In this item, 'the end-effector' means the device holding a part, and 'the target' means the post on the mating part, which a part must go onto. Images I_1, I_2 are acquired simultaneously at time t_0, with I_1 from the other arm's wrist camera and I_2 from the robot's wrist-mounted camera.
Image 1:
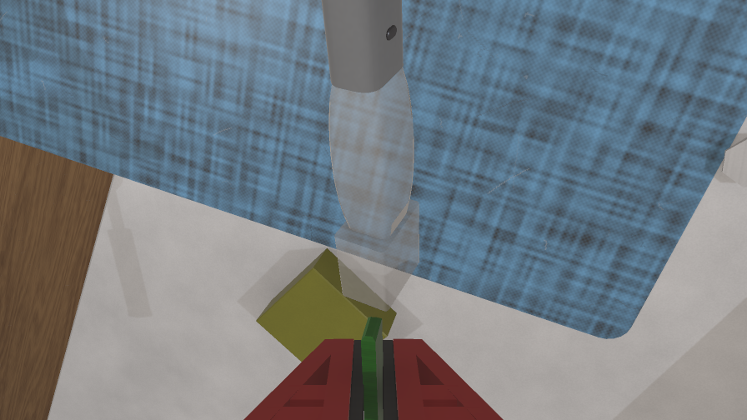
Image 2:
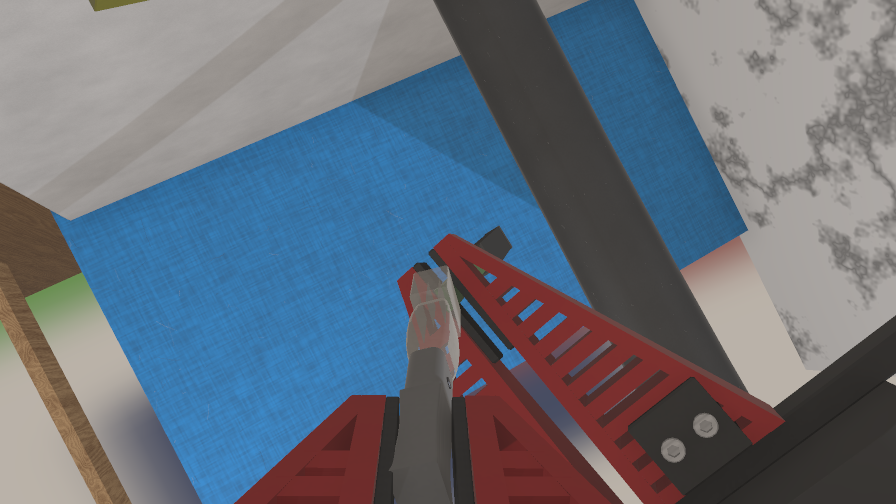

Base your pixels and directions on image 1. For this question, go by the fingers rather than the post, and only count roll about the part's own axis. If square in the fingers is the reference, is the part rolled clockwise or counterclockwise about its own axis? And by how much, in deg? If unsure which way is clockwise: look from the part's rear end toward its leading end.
16.3° counterclockwise
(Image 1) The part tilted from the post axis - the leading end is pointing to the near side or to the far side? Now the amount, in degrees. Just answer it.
14.8° to the far side
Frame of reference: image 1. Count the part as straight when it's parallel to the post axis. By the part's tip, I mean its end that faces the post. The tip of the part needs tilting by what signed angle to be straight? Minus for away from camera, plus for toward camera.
+14.8°
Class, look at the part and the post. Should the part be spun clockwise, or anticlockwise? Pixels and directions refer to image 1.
anticlockwise
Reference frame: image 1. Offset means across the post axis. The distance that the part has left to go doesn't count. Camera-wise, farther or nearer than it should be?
Farther
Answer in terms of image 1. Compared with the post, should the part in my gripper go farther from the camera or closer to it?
It should go closer to the camera.
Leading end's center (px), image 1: (381, 278)
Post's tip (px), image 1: (371, 326)
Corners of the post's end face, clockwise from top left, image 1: (370, 316), (377, 317), (372, 336), (365, 335)
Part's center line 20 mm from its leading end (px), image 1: (374, 164)
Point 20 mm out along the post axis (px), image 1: (367, 199)
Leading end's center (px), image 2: (437, 292)
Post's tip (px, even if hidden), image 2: (444, 299)
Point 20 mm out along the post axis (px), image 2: (425, 320)
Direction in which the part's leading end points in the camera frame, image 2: [0.02, -0.33, 0.94]
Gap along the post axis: 7 mm
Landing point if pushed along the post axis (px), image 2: (443, 286)
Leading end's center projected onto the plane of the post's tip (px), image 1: (382, 316)
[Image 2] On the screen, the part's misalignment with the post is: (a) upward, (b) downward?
(a) upward
